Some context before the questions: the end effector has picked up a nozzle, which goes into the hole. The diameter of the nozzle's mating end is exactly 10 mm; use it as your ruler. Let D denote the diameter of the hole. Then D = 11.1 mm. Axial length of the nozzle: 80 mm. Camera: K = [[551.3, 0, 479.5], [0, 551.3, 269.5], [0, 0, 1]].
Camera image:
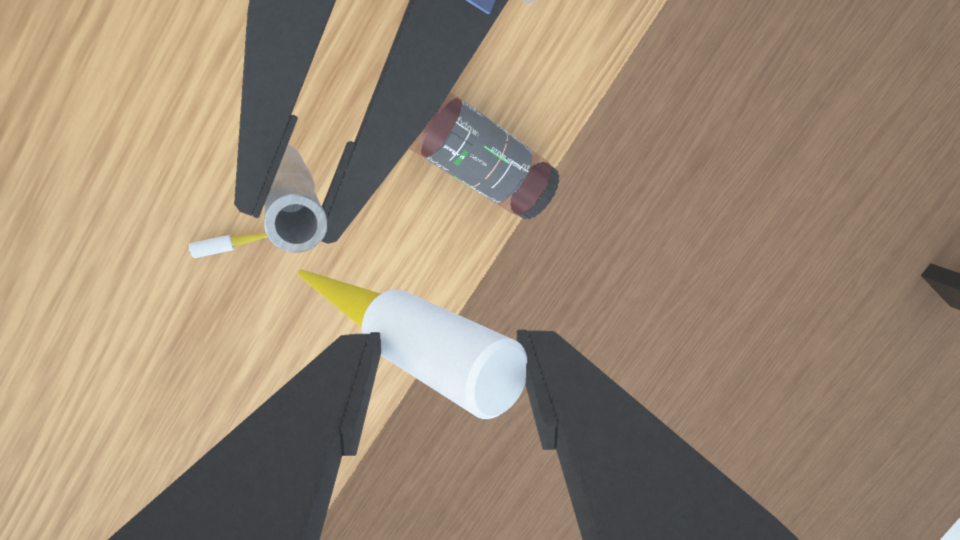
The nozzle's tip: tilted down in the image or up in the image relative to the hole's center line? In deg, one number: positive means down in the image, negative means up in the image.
+1
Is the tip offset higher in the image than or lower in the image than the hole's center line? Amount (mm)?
lower, 13.0 mm
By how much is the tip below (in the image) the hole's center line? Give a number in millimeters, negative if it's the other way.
+13.0
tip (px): (301, 273)
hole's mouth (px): (296, 224)
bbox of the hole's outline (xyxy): [274, 204, 317, 244]
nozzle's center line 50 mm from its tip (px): (402, 327)
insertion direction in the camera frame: [-0.35, -0.29, 0.89]
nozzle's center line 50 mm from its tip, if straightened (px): (316, 349)
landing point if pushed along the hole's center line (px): (300, 269)
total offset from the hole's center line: 13.0 mm
